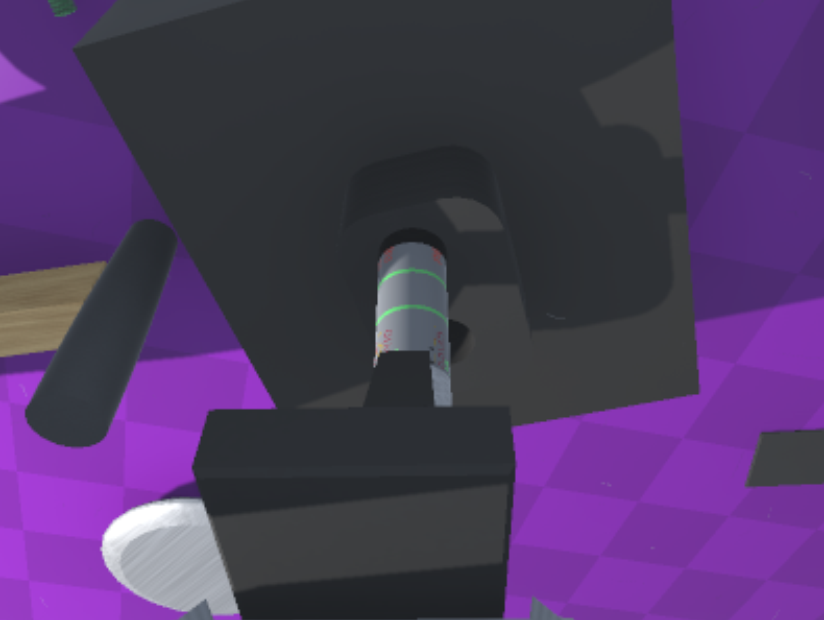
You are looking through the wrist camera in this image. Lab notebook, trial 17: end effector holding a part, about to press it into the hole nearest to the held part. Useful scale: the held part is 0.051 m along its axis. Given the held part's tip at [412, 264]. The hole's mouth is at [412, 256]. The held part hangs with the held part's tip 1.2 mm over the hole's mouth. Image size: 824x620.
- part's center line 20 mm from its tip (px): [412, 339]
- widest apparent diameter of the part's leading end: 67 px
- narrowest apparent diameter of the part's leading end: 45 px
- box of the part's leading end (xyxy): [378, 241, 445, 286]
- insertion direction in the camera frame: [0.00, -0.61, 0.79]
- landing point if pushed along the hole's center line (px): [412, 260]
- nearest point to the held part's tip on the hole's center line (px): [412, 259]
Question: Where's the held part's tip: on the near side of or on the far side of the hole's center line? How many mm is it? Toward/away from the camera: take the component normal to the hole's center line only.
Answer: far side, 1.2 mm
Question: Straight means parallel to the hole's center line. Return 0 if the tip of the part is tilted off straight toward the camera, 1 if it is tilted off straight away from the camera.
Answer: 0
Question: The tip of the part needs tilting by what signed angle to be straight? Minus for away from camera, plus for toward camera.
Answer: -10°
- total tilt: 10°
